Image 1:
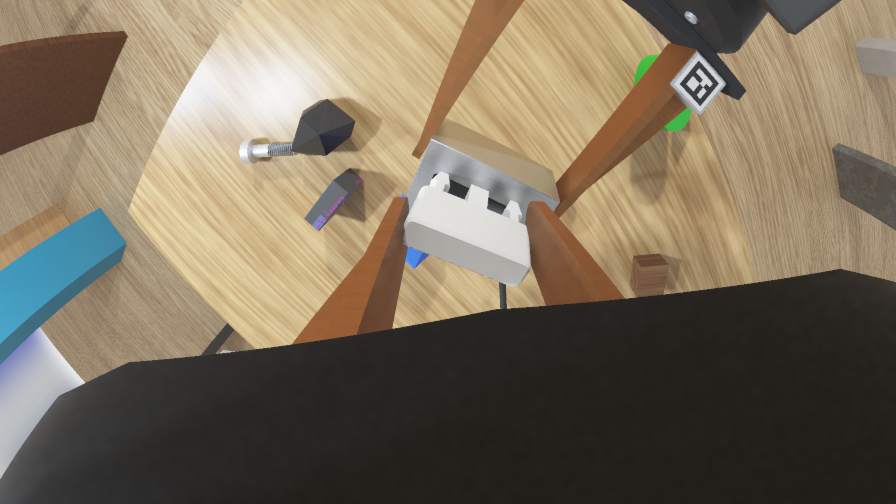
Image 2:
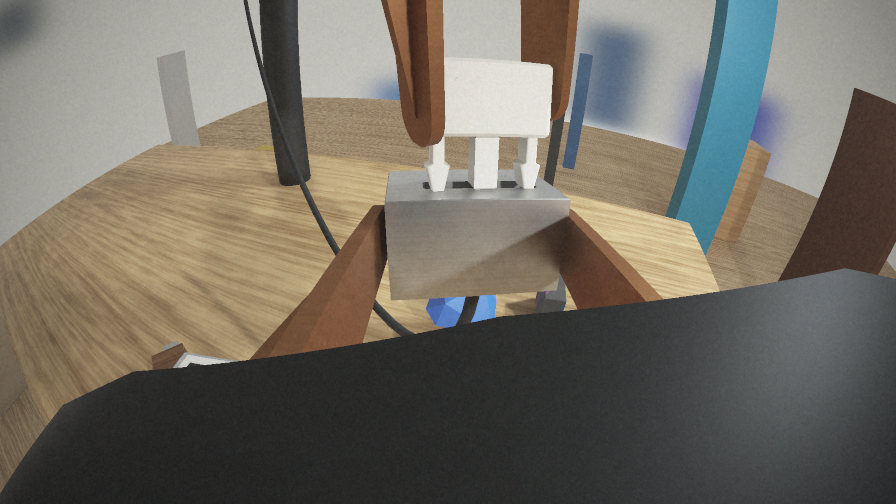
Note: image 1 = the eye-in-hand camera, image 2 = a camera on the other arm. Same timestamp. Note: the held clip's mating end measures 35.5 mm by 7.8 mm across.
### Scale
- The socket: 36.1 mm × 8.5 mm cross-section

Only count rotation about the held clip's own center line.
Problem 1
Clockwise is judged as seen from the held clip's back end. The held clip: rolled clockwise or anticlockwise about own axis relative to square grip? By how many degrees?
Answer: 19 deg clockwise
